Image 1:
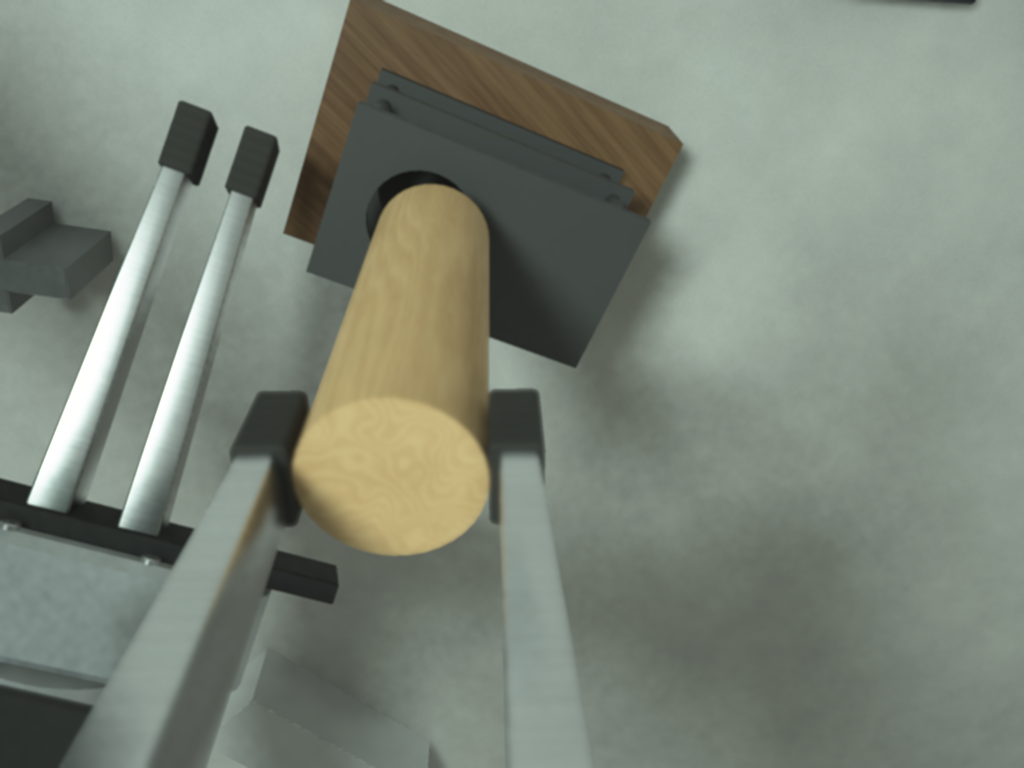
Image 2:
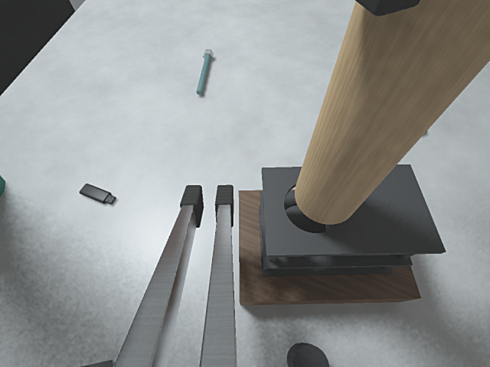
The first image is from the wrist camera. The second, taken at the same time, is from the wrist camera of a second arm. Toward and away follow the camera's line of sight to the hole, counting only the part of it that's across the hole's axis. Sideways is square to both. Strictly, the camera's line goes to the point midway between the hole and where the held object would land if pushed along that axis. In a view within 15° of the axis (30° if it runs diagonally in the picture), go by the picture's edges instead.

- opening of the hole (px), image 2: (312, 205)
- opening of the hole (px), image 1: (420, 224)
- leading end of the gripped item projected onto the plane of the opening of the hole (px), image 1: (435, 227)
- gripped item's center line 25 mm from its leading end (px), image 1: (427, 273)
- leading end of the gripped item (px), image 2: (325, 195)
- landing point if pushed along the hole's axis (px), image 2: (320, 204)
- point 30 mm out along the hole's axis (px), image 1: (412, 262)
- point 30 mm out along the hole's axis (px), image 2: (327, 177)
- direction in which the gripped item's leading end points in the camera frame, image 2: [0.01, 0.50, 0.87]
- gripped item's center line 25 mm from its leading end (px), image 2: (340, 169)
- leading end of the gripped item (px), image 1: (432, 239)
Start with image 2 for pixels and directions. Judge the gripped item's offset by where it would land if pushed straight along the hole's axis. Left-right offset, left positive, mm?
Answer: -3 mm
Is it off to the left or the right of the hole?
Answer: right
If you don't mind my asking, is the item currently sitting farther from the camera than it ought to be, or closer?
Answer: farther
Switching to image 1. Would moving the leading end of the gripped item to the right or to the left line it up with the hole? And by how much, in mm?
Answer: 4 mm left
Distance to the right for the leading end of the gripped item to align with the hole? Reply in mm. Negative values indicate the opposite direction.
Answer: -4
